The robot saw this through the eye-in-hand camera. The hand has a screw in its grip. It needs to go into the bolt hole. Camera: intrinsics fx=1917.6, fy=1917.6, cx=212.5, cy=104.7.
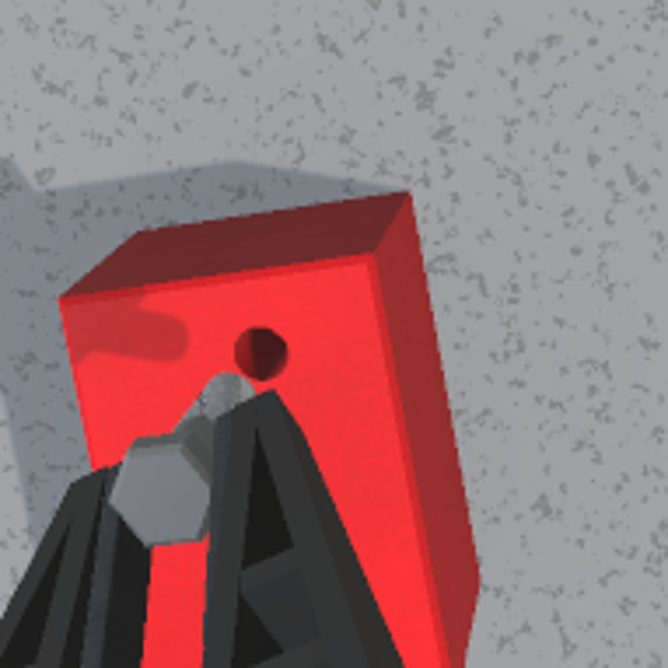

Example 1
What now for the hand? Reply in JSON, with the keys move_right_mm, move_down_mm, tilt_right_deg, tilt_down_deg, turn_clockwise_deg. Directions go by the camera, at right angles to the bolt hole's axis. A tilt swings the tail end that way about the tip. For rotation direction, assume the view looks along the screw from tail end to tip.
{"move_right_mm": 0.0, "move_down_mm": -0.1, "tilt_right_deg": 0, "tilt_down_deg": 0, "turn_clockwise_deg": 0}
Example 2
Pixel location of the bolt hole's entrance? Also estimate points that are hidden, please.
(261, 353)
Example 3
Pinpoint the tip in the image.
(231, 398)
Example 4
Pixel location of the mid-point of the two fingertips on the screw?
(185, 457)
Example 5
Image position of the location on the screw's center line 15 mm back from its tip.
(194, 452)
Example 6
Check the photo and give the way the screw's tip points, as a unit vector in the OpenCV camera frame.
[0.21, -0.14, 0.97]
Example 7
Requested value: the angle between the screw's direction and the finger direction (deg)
20.3
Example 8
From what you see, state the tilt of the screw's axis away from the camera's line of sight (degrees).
20.6
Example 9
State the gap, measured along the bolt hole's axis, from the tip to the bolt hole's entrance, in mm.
15
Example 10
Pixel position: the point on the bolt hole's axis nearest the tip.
(230, 397)
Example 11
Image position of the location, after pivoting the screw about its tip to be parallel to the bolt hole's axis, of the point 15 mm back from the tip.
(193, 452)
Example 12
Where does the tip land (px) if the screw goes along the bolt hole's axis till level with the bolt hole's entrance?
(261, 354)
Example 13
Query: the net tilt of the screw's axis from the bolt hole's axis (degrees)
0.1
